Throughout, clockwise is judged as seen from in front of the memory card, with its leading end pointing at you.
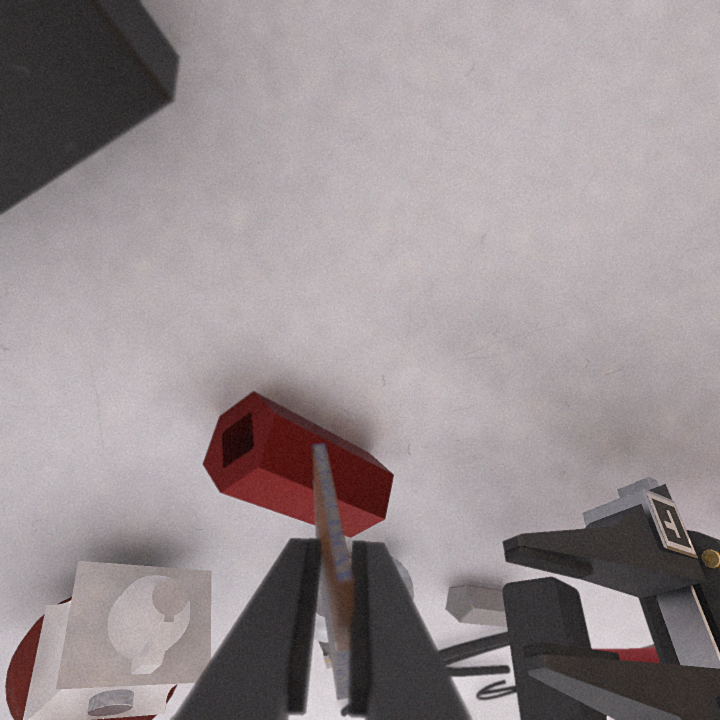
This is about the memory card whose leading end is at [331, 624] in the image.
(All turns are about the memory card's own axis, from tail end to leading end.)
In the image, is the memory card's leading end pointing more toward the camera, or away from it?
Away
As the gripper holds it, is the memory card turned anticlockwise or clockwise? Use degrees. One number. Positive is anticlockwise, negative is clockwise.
-12
